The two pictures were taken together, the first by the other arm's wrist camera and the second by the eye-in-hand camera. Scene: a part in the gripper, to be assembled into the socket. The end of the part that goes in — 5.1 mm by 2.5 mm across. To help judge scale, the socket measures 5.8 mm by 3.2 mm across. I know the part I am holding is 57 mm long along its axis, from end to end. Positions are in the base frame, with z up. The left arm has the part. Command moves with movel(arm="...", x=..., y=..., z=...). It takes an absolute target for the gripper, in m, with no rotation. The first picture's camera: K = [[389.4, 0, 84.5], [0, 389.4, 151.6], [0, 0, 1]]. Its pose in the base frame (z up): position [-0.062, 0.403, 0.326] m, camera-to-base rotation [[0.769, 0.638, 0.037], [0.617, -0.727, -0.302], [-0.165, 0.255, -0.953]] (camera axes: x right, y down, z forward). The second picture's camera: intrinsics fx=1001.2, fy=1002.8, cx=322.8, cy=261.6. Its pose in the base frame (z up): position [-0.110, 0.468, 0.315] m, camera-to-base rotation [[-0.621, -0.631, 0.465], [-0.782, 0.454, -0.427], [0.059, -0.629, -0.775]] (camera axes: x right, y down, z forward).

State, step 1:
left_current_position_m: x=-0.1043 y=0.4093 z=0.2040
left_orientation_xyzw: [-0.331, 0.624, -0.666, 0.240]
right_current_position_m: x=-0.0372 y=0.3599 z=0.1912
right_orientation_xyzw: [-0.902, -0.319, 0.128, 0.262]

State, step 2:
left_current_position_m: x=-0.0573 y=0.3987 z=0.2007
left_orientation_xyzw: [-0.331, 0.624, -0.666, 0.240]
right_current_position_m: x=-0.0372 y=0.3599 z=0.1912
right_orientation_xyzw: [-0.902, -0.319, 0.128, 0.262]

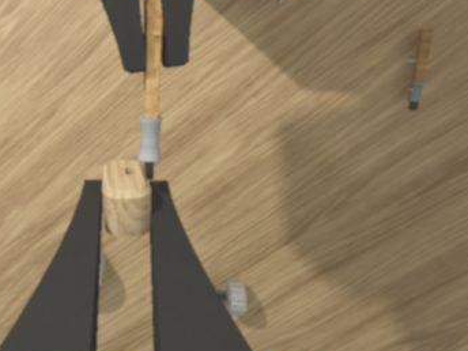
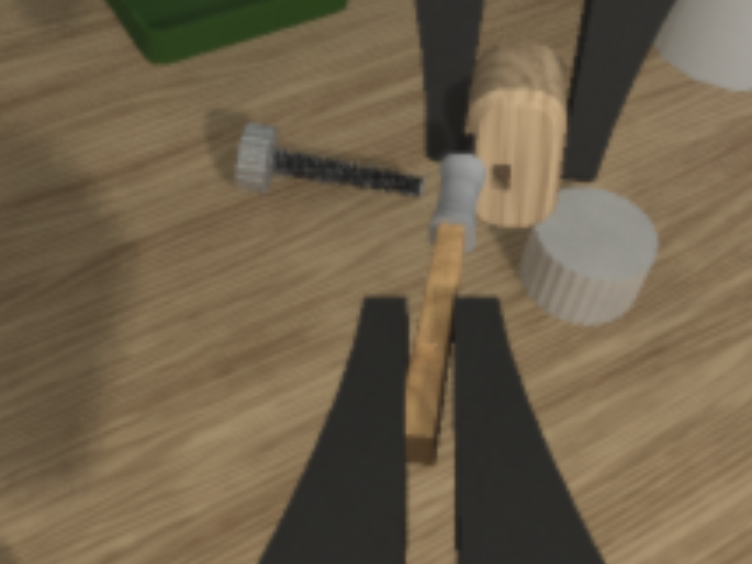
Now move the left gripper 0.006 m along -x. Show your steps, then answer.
Now at x=-0.0573 y=0.3987 z=0.2007
Move by x=-0.0060 y=0.0000 z=0.0000
x: -0.0573 - 0.0060 = -0.0633
y: 0.3987 + 0.0000 = 0.3987
z: 0.2007 + 0.0000 = 0.2007
So: movel(arm="left", x=-0.0633, y=0.3987, z=0.2007)

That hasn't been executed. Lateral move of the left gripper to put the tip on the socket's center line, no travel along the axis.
movel(arm="left", x=-0.0627, y=0.3948, z=0.1947)
